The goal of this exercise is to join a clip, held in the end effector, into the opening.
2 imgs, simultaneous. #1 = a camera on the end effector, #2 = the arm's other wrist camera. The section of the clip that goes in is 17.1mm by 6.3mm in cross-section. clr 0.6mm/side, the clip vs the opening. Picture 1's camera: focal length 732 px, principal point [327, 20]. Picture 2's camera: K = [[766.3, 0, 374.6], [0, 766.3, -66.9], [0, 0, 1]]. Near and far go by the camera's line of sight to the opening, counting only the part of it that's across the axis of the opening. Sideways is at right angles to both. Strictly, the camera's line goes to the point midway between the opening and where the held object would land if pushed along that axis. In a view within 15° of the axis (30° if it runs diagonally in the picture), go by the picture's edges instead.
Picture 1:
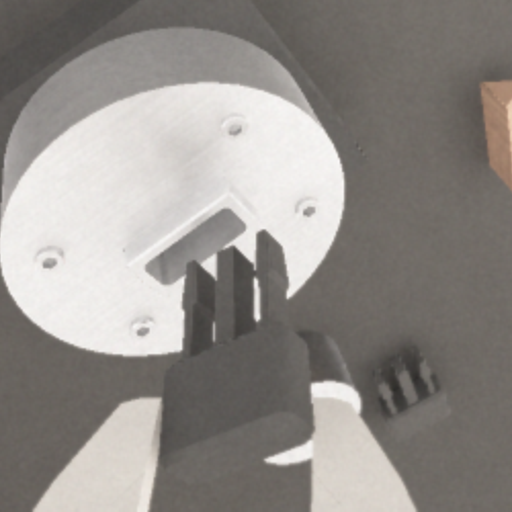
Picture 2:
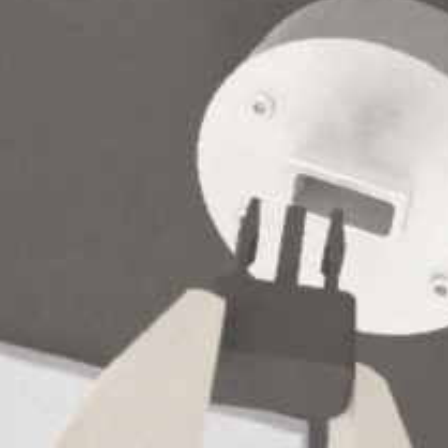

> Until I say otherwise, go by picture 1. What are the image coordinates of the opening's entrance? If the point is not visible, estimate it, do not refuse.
[196, 247]
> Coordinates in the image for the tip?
[235, 255]
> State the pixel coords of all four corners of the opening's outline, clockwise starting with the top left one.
[140, 267], [226, 204], [250, 228], [166, 288]
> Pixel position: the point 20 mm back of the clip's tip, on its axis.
[236, 370]
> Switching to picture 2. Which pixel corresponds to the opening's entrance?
[342, 205]
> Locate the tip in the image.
[294, 218]
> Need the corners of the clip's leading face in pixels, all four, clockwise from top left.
[251, 196], [343, 210], [337, 240], [246, 227]
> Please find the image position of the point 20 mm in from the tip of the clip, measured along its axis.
[281, 316]
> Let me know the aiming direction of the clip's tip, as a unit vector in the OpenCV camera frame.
[0.00, -0.34, 0.94]
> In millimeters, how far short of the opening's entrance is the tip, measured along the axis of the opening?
7 mm
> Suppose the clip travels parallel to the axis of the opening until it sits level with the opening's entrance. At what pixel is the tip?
[309, 192]
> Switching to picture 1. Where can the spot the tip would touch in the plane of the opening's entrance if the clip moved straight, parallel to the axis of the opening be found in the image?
[225, 227]
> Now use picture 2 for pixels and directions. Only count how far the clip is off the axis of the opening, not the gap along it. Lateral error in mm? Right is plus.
-6 mm
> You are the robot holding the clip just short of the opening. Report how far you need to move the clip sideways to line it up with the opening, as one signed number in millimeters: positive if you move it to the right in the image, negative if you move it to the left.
+6 mm
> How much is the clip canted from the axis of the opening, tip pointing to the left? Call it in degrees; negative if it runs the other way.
15
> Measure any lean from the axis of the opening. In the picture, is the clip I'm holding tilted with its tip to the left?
Yes
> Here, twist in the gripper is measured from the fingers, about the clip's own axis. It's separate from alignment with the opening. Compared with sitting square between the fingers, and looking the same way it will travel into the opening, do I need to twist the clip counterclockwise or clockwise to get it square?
clockwise
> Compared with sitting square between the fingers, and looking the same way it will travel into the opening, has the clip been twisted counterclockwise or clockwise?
counterclockwise
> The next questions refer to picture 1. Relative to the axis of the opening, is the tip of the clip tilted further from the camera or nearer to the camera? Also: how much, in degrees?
7° nearer
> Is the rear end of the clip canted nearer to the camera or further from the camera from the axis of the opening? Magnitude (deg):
7° further
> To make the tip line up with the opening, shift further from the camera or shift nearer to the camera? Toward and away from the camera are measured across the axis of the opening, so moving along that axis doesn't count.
further
